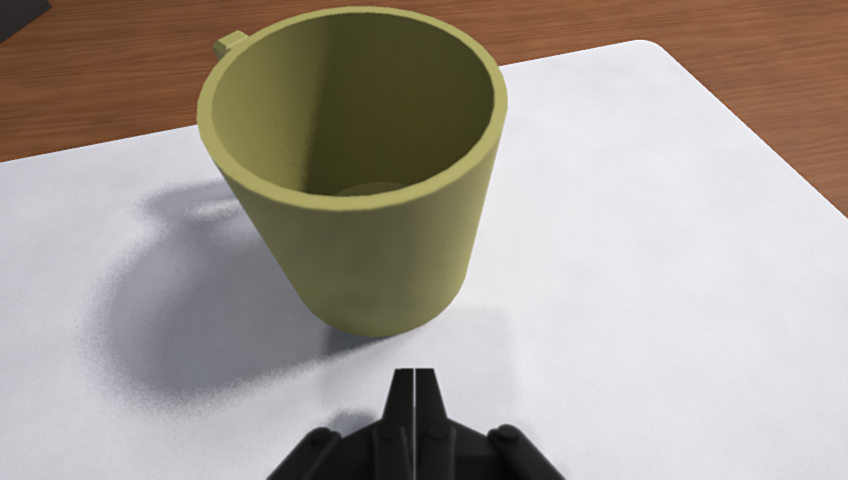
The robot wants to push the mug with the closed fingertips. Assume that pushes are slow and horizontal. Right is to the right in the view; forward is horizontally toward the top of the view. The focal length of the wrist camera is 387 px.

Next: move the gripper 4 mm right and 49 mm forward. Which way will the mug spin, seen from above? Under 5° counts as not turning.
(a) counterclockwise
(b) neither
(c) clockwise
a

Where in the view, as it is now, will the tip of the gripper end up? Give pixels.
(426, 251)

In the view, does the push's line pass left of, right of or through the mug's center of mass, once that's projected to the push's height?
Right of it

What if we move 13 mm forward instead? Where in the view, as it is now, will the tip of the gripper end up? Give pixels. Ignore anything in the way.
(415, 345)

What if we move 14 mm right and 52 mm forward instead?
(453, 244)

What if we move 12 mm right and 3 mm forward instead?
(452, 376)

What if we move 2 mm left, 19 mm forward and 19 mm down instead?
(410, 344)

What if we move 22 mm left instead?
(343, 386)

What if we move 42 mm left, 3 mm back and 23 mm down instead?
(295, 406)

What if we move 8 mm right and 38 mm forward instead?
(438, 277)
